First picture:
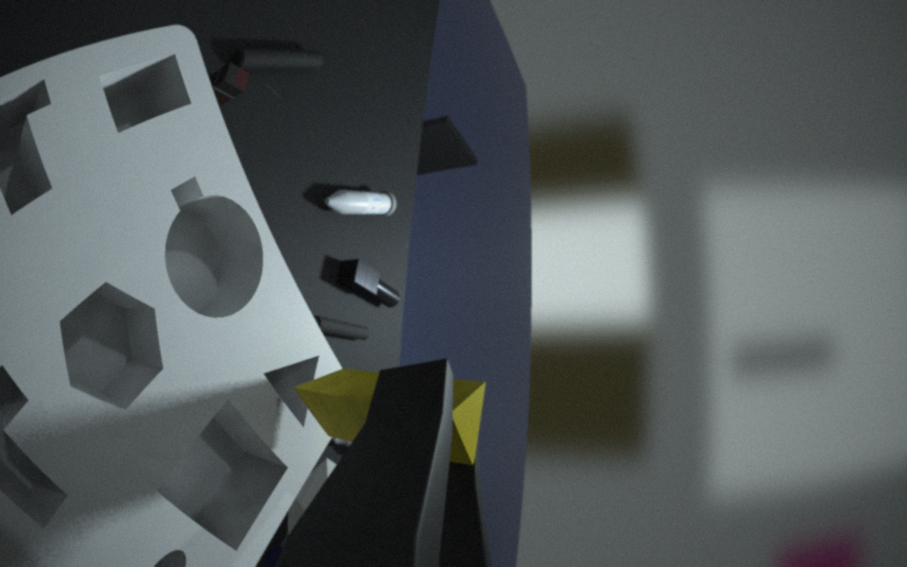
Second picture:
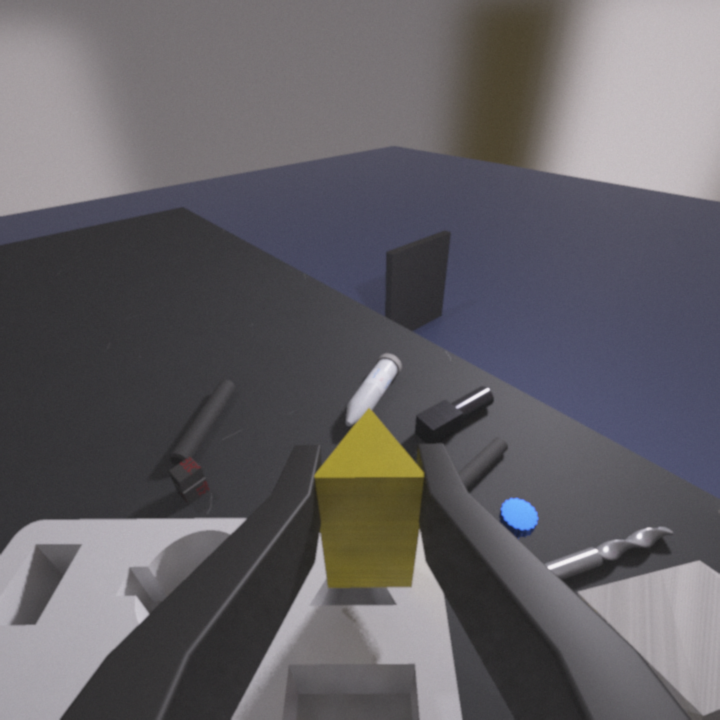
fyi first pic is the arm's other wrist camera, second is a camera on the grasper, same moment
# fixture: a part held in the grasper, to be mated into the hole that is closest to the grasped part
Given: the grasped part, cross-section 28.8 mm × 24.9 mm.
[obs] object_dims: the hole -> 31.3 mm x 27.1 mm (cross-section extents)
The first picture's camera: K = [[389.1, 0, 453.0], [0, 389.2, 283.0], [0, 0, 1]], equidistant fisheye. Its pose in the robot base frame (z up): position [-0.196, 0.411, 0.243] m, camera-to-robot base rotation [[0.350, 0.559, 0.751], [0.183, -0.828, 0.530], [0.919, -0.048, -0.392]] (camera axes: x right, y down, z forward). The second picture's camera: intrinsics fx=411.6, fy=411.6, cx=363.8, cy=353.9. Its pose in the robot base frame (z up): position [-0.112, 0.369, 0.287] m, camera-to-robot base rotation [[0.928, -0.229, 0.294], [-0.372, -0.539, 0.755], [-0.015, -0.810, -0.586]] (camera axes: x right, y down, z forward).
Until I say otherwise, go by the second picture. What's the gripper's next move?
Shift the part 6 mm left and 1 mm closer to the camera. Then push it straight in.
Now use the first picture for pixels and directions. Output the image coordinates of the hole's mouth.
(296, 385)
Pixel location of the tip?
(322, 397)
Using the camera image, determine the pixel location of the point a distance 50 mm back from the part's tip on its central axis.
(438, 416)
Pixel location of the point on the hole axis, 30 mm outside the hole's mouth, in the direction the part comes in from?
(355, 394)
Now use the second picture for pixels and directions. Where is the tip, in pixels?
(369, 563)
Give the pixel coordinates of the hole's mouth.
(353, 579)
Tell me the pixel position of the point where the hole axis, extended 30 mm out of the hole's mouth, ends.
(350, 534)
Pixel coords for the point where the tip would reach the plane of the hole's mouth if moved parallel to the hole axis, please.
(369, 576)
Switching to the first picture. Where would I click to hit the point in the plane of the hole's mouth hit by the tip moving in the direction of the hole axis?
(304, 394)
